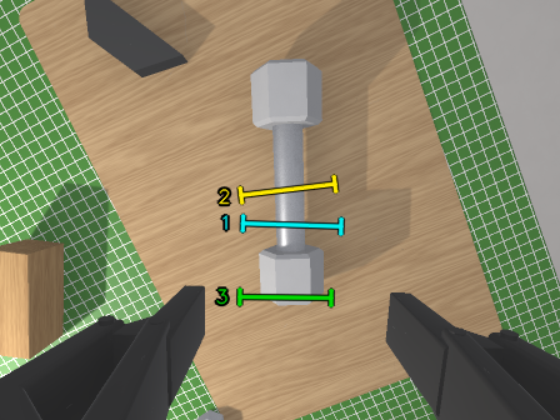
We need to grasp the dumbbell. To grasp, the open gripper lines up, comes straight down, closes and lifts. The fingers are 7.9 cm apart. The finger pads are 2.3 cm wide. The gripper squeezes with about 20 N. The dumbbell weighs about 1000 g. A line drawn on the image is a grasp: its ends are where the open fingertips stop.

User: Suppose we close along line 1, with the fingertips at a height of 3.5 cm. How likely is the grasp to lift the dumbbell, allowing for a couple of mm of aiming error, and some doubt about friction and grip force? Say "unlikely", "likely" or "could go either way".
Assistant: unlikely
